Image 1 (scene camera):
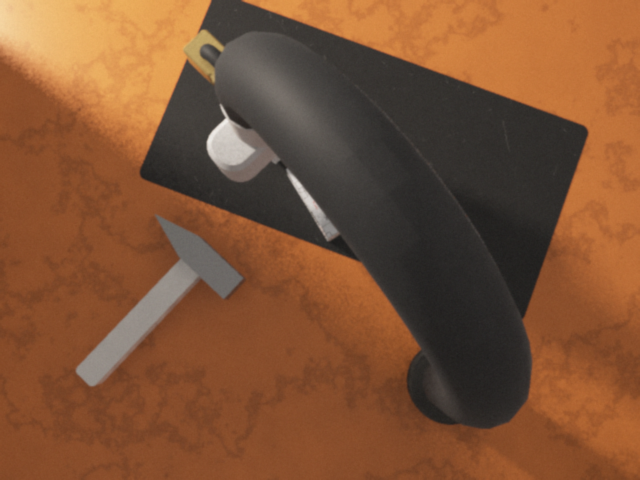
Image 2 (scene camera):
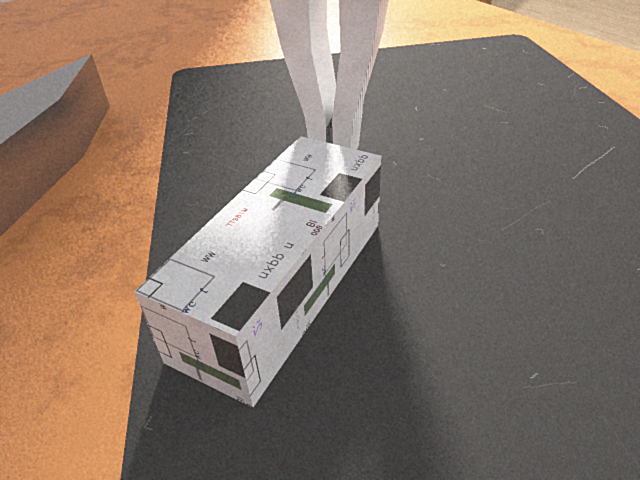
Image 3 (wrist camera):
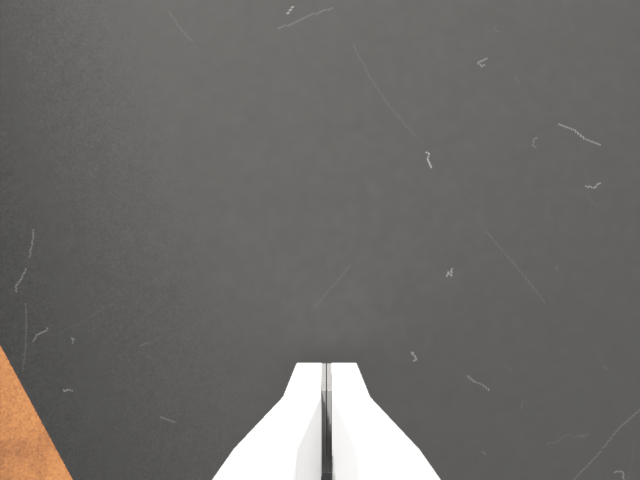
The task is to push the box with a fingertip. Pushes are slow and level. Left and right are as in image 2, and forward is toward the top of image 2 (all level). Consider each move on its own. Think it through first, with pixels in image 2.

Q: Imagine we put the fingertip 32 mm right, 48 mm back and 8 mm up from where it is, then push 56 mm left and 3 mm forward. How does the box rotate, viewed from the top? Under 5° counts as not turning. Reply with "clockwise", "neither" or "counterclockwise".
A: Center of mass: (280, 252)
Path: (425, 202) to (275, 202)
Looking along the push, its line passes 28 mm right of the center of mass.
Pushing on the right turns it counterclockwise.
Answer: counterclockwise

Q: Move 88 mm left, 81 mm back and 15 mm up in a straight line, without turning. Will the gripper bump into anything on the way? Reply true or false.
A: Path of the gripper's tip: (336, 154) to (65, 259)
Height above the table: 8 mm to 23 mm
After 22 mm, a finger hits the box at (300, 137).
Answer: true

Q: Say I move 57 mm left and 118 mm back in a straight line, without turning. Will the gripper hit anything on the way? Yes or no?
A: Path of the gripper's tip: (336, 154) to (146, 382)
Height above the table: 8 mm to 8 mm
After 18 mm, a finger hits the box at (300, 136).
Answer: Yes

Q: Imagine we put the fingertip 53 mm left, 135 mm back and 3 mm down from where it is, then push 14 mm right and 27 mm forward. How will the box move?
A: Center of mass: (280, 252)
Path: (145, 445) to (215, 358)
The line of the push goes through the center of mass.
That leaves almost no lever to turn it.
Answer: It slides along with almost no turn.
